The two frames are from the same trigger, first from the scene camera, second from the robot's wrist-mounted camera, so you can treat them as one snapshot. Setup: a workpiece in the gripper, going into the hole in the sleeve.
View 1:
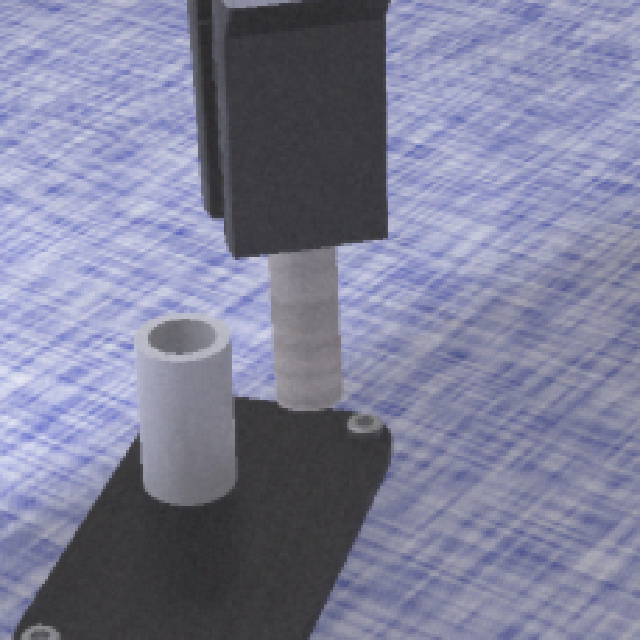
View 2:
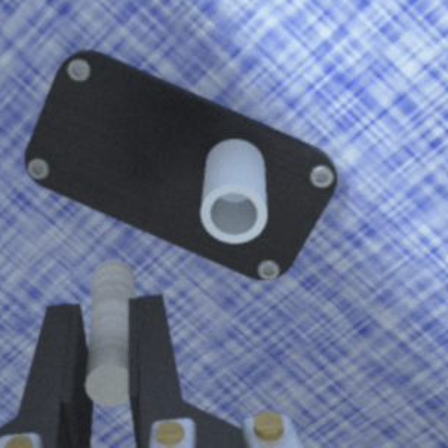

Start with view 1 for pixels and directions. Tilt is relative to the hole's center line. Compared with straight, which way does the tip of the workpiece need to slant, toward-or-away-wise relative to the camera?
Away from the camera
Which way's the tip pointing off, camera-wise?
Toward the camera.
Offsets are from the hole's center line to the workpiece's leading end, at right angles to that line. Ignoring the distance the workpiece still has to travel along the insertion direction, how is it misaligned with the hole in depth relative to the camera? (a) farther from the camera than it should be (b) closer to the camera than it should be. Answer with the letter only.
b
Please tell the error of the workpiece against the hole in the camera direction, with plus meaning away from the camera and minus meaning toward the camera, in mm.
-27.0 mm
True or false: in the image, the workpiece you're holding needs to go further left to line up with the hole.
True
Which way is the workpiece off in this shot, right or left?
It's off to the right.
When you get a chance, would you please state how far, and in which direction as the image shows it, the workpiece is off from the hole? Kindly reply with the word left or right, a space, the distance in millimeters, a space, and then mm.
right 19.3 mm
